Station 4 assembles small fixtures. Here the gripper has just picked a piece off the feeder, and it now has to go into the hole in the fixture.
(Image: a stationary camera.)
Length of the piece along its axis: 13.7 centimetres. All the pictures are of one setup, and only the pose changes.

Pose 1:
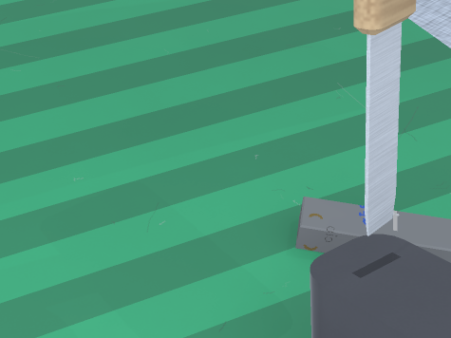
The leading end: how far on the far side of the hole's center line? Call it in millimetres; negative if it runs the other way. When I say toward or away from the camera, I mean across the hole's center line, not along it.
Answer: 0.7

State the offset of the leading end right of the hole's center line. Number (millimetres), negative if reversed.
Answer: 0.6
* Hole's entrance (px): (376, 264)

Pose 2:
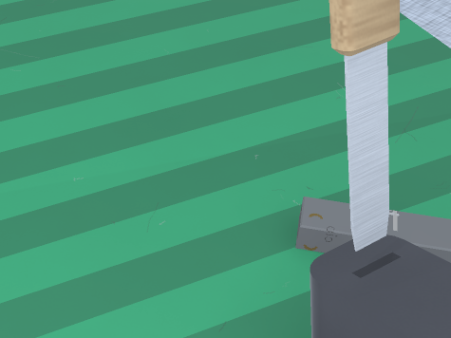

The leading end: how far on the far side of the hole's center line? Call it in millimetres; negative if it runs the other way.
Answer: -0.4

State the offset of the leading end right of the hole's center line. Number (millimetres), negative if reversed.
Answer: -1.8
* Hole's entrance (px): (376, 264)
